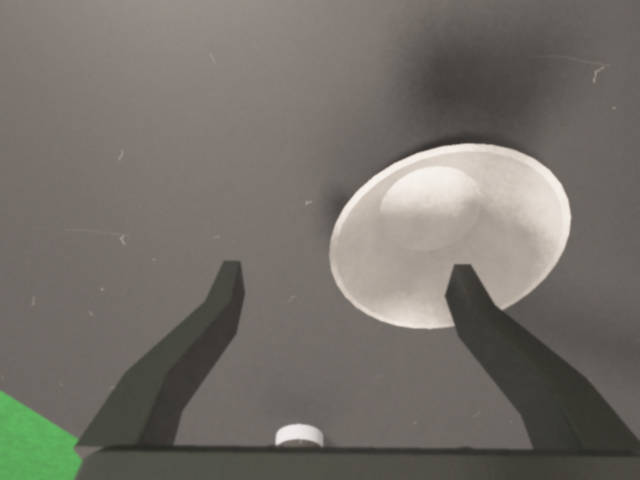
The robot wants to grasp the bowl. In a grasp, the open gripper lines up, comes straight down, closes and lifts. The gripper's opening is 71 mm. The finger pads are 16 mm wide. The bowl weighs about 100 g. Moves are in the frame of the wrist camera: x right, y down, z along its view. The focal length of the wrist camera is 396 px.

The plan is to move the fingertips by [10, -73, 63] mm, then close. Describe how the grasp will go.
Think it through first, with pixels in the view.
Open fingertips: [288, 121] and [429, 123]
Their height above the table: 20 mm
Way in: a finger hits the bowl at [450, 153].
Answer: A finger hits the bowl on the way in.

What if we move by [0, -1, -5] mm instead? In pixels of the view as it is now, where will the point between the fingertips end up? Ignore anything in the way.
[347, 278]

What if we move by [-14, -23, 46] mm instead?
[308, 219]

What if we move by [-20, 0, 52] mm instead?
[297, 268]

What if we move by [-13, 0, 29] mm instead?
[311, 272]
